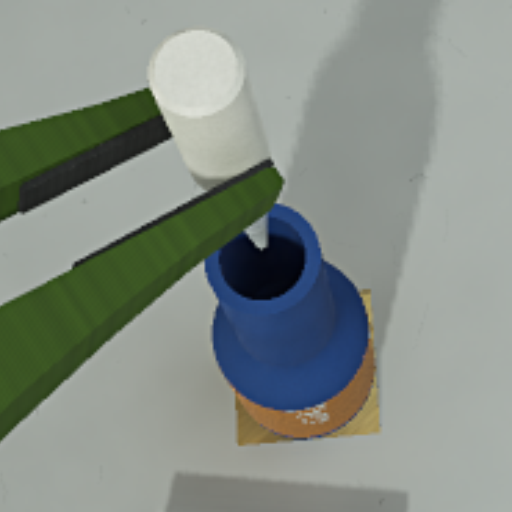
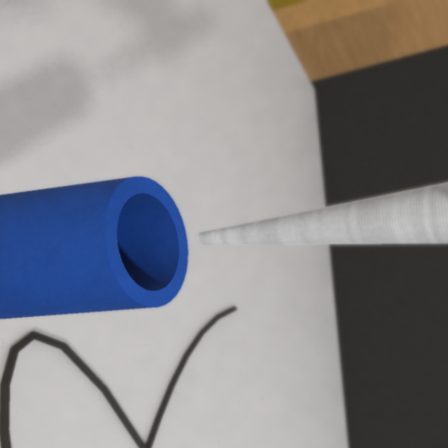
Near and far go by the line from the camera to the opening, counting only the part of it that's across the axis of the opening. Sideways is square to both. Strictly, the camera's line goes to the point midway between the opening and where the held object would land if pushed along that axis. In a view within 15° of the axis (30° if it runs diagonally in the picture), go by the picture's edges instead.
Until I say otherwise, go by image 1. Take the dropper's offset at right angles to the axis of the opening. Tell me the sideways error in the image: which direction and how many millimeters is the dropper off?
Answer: Right, 0.8 mm
